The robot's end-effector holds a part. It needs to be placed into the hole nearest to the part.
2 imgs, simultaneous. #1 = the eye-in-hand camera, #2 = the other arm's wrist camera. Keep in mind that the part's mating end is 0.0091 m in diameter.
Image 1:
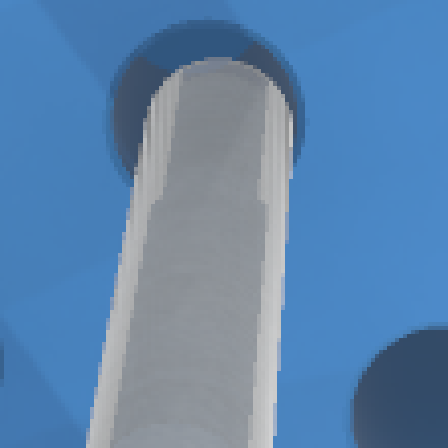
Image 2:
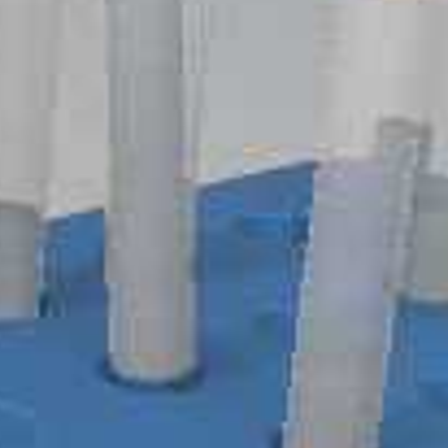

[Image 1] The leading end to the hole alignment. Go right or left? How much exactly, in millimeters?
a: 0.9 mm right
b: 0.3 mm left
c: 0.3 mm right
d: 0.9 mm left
d
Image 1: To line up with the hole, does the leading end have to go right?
no
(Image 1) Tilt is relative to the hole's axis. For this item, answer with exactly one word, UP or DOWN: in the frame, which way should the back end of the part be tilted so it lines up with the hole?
UP
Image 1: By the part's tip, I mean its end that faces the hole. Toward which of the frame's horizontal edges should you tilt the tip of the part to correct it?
Toward the bottom edge
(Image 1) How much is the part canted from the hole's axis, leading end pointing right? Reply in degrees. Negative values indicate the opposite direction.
4
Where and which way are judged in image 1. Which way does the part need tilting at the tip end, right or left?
Left
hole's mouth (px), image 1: (205, 121)
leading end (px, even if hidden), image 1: (219, 125)
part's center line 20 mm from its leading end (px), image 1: (205, 240)
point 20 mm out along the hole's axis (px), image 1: (213, 196)
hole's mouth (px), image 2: (152, 370)
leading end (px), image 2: (153, 367)
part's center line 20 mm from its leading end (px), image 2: (148, 184)
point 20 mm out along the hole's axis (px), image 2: (170, 191)
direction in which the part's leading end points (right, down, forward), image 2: [0.02, 0.97, 0.25]
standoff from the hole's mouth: 0.7 mm
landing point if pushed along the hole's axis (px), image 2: (152, 373)
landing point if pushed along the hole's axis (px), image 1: (219, 123)
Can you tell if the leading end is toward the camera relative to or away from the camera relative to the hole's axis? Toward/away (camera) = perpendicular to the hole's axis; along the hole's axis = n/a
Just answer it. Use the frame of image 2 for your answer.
toward
